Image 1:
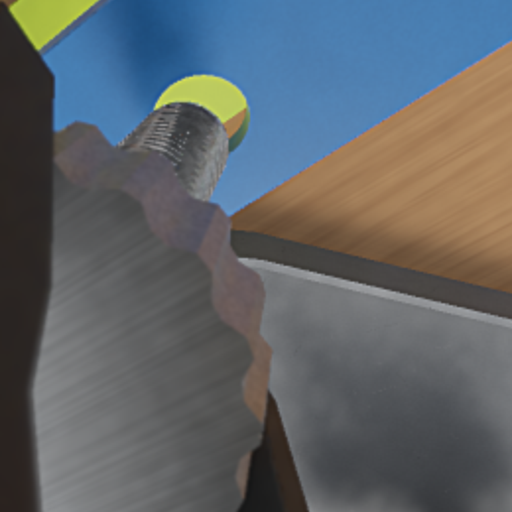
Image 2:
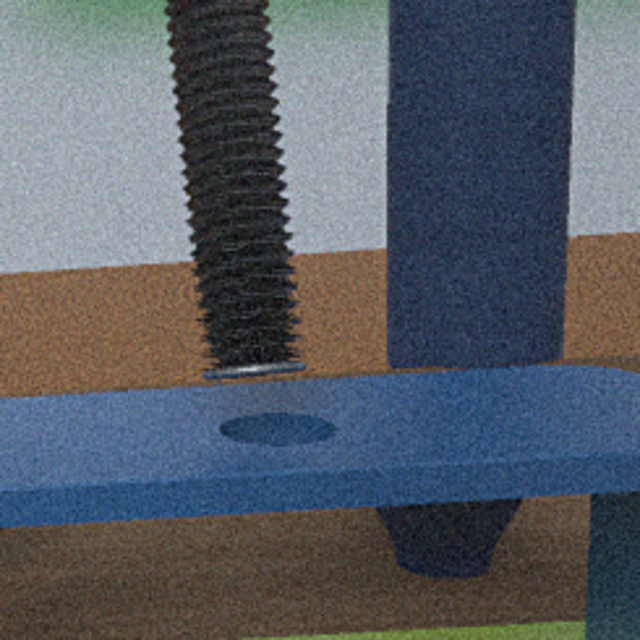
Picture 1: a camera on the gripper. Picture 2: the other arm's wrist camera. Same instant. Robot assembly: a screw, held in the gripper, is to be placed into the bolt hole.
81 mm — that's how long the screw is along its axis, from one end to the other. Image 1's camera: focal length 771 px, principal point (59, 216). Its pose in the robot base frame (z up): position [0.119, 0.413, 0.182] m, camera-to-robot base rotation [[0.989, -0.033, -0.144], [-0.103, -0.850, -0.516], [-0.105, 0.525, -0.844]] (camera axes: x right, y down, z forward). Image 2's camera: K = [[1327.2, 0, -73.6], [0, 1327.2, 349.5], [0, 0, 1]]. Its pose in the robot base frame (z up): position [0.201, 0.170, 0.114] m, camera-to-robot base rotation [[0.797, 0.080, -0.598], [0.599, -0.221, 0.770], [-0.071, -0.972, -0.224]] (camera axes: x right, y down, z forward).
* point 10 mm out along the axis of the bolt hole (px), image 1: (203, 145)

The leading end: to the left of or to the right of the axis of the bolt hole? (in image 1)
left
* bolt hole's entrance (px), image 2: (277, 428)
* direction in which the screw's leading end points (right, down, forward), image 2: [0.09, 0.99, -0.07]
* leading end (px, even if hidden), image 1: (183, 145)
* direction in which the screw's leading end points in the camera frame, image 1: [0.31, -0.32, 0.90]
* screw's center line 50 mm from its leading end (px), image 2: (220, 51)
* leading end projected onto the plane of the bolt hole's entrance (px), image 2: (255, 427)

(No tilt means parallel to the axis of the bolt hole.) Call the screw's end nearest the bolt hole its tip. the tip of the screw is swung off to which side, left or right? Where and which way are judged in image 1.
right

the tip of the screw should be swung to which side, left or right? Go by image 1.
left
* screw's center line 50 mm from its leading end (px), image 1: (109, 247)
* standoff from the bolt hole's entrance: 8 mm
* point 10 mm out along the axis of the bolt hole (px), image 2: (276, 364)
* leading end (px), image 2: (254, 375)

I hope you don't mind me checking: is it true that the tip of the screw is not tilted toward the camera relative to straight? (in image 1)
Yes

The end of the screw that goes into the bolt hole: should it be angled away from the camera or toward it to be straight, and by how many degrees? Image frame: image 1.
Toward the camera, 14.0°
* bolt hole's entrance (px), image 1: (200, 120)
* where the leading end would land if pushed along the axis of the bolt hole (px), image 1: (182, 124)

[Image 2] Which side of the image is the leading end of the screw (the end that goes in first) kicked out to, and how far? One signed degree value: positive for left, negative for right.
-5.0°
